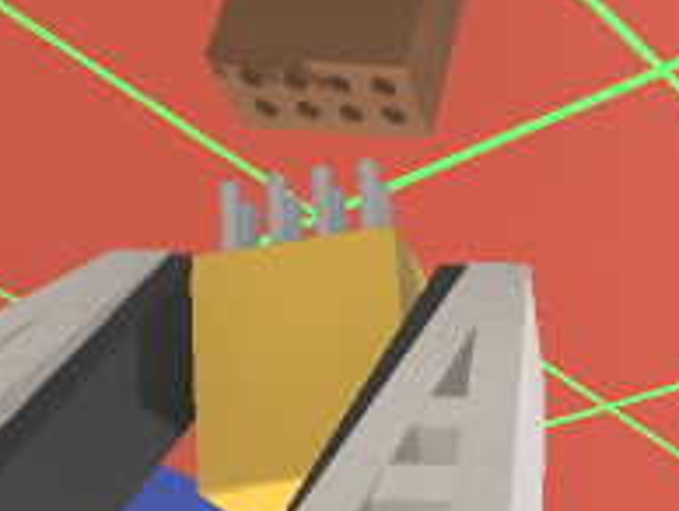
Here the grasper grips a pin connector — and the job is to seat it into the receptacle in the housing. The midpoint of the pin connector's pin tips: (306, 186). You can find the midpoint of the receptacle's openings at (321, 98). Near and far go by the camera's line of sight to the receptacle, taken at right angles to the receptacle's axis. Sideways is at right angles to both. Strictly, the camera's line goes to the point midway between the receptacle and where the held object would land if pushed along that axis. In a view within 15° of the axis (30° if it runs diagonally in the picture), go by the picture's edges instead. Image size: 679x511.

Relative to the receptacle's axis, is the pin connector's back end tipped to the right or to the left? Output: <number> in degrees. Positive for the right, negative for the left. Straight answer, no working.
16
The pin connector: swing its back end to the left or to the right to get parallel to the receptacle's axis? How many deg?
16° left
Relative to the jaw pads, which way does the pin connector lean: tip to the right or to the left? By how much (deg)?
13° left
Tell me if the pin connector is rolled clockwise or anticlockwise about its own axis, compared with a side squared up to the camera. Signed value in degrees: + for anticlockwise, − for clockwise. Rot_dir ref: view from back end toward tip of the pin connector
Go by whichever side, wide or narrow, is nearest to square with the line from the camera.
18
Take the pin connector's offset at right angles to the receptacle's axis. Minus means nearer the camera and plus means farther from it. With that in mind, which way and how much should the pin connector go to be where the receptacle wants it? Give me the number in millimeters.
-0.9 mm
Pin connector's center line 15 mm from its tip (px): (317, 358)
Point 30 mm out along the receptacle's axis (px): (224, 422)
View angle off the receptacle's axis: 53°
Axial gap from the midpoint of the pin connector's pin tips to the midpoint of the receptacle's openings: 8.0 mm
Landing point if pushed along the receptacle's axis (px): (329, 108)
